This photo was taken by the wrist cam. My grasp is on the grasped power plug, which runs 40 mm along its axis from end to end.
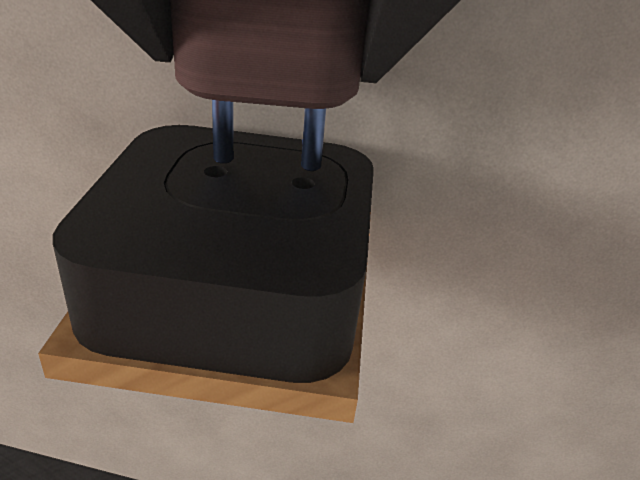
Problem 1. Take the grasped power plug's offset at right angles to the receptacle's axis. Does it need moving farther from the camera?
No.
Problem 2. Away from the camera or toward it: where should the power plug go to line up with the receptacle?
Toward it
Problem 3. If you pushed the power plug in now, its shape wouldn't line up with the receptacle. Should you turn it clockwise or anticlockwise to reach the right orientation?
Turn it clockwise.
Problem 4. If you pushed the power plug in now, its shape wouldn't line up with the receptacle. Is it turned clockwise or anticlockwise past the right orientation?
It's turned anticlockwise past it.
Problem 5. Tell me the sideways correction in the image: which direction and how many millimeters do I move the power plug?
Left, 1.6 mm
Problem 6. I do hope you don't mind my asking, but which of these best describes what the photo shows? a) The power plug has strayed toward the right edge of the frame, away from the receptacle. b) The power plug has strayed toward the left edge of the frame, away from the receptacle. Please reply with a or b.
a
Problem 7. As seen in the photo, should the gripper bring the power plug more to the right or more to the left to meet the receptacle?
It should bring it more to the left.
